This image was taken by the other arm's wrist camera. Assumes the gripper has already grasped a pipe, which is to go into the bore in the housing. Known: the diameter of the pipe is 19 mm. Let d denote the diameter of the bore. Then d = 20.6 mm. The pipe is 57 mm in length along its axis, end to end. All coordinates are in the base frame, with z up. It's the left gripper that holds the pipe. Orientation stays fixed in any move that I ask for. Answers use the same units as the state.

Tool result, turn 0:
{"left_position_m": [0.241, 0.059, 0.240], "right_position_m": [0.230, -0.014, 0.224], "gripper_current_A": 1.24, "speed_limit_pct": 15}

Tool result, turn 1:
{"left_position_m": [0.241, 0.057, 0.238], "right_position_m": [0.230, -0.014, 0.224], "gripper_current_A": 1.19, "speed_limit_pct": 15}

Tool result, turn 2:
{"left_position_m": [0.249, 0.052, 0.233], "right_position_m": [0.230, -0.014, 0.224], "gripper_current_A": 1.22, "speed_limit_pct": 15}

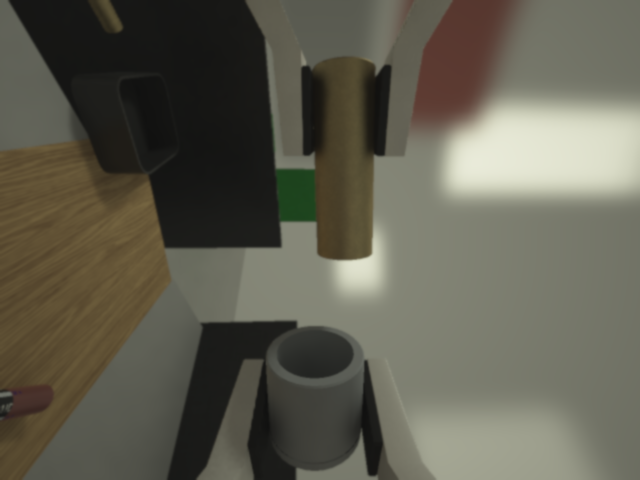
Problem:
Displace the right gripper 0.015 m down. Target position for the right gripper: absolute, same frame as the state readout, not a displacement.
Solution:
[0.230, -0.014, 0.209]
